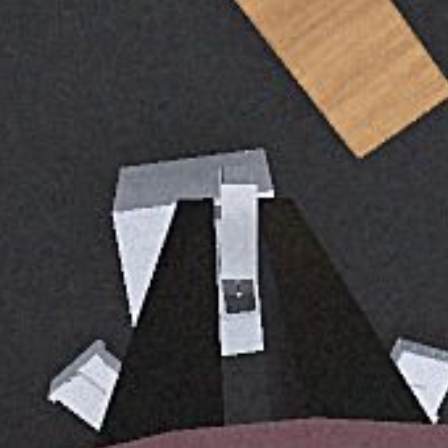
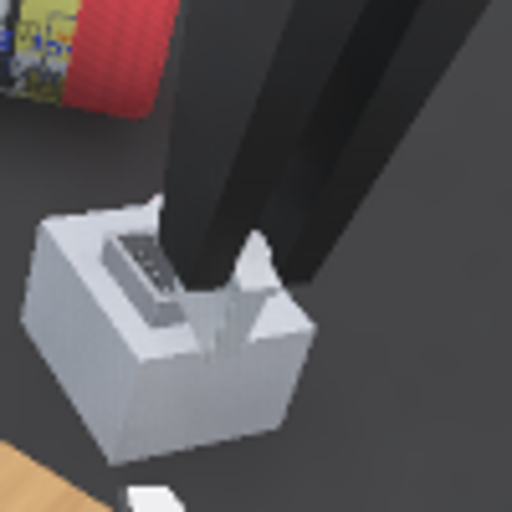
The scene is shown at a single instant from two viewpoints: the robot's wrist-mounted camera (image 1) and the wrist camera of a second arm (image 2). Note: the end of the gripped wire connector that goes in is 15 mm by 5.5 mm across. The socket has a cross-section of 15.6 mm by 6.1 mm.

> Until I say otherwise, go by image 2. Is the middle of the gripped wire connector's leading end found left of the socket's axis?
no
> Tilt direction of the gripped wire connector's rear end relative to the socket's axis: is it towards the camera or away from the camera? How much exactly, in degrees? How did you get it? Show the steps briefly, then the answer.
If it were straight, the gripped wire connector would be seen about 53° from end-on
It's seen about 45° from end-on
Its rear end leans 53 - 45 = 8° towards the camera, so its leading end points away from the camera
So: towards, 8°
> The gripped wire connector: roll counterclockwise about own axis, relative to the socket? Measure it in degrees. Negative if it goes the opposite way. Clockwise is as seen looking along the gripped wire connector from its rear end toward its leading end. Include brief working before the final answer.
Across its leading end, its midline runs from (187, 322) to (220, 320)
Matched to the socket, that would run from (187, 324) to (219, 318)
So it's rolled about 8° clockwise
So: -8
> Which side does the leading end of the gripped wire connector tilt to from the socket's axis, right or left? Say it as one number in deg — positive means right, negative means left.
-6
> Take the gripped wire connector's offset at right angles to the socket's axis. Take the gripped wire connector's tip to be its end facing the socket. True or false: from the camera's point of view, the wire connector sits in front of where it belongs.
True
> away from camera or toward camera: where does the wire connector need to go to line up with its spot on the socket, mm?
away from camera, 14.7 mm
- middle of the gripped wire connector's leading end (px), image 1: (235, 204)
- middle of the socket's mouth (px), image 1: (237, 278)
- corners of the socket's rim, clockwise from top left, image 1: (216, 246), (247, 241), (256, 310), (226, 314)
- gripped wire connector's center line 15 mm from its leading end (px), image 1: (238, 229)
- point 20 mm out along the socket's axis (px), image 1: (243, 339)
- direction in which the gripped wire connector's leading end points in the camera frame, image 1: [-0.04, -0.13, 0.99]
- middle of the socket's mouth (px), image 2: (154, 262)
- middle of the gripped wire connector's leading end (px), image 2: (203, 321)
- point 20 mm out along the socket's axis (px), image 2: (182, 156)
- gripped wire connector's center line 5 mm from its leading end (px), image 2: (214, 299)
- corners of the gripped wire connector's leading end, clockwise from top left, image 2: (171, 283), (204, 282), (238, 360), (203, 362)
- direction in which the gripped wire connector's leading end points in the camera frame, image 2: [-0.22, 0.67, 0.70]
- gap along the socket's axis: 2.6 mm
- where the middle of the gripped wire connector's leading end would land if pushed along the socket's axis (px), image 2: (199, 334)
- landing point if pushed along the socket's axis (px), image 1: (234, 198)
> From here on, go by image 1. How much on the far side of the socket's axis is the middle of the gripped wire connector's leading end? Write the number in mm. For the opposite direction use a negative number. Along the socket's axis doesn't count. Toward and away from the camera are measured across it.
-17.4
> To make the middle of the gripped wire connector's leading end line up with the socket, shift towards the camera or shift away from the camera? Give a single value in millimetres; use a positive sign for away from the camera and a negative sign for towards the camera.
17.4
